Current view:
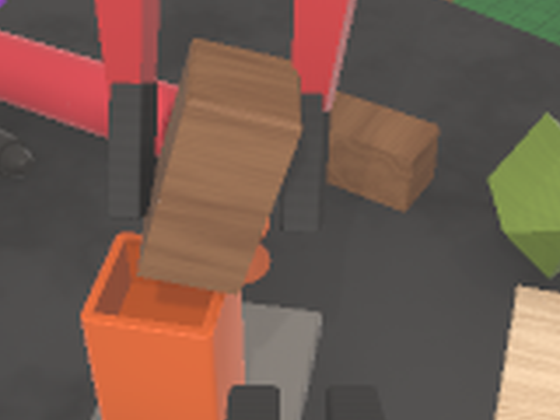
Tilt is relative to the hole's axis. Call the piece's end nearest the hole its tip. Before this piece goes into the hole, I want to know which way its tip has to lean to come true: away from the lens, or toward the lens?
Toward the lens

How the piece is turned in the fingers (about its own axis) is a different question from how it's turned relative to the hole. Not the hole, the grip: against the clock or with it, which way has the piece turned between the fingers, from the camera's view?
against

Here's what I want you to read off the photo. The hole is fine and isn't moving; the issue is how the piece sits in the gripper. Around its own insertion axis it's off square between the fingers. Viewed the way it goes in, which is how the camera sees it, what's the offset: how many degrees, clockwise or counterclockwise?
11.6 degrees counterclockwise

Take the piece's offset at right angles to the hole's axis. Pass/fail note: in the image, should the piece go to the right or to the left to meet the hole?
To the left

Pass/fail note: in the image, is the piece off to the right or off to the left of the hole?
Off to the right

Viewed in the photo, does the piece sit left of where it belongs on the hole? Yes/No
No

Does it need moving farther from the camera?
No.

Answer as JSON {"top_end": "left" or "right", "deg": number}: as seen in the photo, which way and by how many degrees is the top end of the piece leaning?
{"top_end": "right", "deg": 16.0}

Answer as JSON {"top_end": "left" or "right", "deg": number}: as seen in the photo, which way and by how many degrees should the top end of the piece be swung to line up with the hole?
{"top_end": "left", "deg": 16.0}

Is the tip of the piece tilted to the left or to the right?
The tip is tilted to the left.

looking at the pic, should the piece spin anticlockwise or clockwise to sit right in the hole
clockwise

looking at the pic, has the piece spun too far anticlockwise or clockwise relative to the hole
anticlockwise

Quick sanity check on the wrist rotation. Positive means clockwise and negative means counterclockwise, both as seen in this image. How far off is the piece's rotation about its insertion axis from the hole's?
-11.5°
